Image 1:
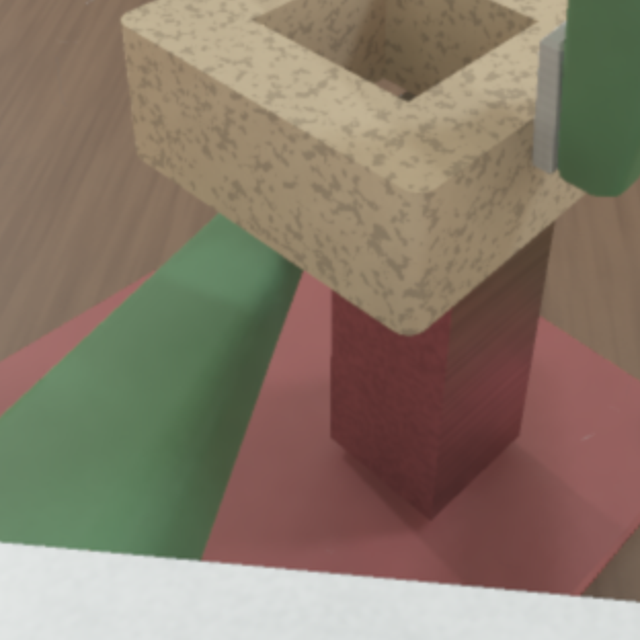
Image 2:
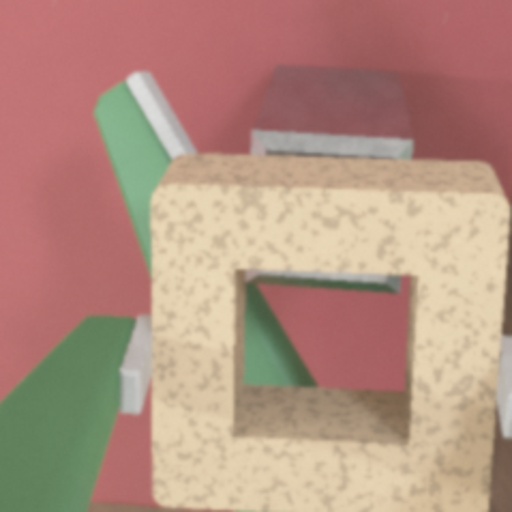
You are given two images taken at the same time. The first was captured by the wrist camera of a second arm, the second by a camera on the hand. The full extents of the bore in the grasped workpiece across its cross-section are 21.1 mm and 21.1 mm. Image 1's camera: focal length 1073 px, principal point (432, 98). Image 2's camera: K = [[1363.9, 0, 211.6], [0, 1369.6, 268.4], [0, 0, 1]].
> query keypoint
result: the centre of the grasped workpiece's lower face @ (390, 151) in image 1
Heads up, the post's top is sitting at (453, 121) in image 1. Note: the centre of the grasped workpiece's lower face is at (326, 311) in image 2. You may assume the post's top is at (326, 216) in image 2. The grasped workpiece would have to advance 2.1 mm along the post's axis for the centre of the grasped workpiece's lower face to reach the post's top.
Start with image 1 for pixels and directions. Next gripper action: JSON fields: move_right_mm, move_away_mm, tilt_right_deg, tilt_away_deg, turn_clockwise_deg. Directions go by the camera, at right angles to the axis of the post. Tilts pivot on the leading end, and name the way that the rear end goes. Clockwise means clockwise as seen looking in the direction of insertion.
{"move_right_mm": 7.1, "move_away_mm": 9.8, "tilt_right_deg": 0, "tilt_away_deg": 0, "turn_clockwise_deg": 2}
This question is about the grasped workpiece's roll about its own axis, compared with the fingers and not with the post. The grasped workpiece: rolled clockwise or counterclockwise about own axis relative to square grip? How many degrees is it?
Counterclockwise, 1°
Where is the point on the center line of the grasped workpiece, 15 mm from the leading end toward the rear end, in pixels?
(396, 37)
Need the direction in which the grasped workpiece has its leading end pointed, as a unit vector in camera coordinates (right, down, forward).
[-0.06, 0.82, 0.56]
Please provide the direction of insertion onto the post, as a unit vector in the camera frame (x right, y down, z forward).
[-0.06, 0.82, 0.56]
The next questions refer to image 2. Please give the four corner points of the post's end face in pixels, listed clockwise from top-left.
(265, 149), (396, 157), (385, 282), (259, 274)
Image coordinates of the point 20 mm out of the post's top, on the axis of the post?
(323, 261)
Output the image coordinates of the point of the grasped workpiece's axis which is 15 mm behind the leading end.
(323, 351)
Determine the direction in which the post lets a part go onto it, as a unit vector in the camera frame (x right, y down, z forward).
[0.10, -0.29, 0.95]
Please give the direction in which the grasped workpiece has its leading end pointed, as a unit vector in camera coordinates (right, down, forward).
[0.10, -0.29, 0.95]
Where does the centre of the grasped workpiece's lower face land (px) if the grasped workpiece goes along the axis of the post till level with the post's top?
(326, 306)
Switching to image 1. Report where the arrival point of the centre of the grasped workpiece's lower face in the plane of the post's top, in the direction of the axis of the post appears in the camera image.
(390, 166)
